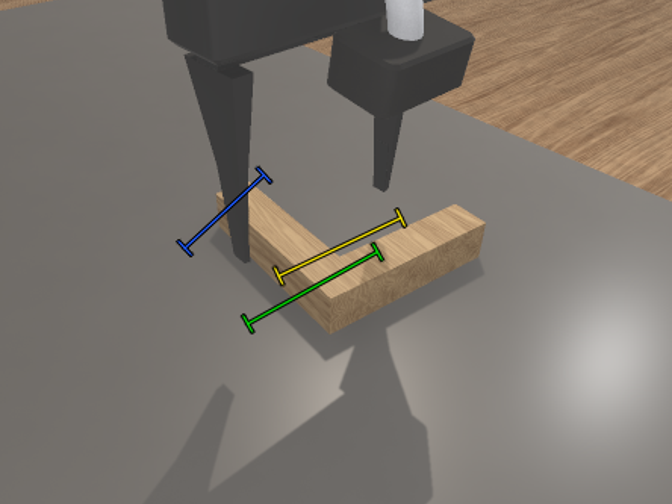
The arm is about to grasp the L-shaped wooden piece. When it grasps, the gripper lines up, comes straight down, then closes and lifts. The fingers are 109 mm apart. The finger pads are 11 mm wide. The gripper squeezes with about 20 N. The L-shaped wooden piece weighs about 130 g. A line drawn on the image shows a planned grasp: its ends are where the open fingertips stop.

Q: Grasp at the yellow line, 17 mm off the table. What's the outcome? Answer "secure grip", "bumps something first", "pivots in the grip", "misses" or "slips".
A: secure grip
